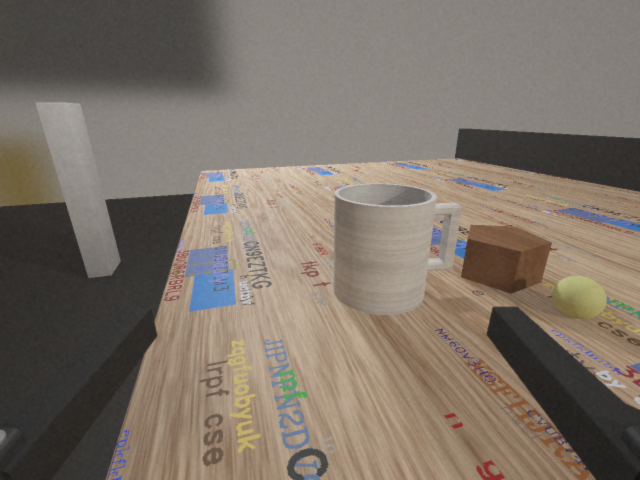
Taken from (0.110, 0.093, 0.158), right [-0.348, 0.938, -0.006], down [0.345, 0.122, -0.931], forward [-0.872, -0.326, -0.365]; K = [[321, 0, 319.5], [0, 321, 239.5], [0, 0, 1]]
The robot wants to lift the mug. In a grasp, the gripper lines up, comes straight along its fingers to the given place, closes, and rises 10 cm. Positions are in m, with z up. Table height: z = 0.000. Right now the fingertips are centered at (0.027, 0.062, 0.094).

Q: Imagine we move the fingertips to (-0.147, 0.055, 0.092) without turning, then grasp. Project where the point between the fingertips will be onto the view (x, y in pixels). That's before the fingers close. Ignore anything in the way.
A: (387, 200)

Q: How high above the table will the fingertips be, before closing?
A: 0.092 m

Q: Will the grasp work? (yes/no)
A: yes
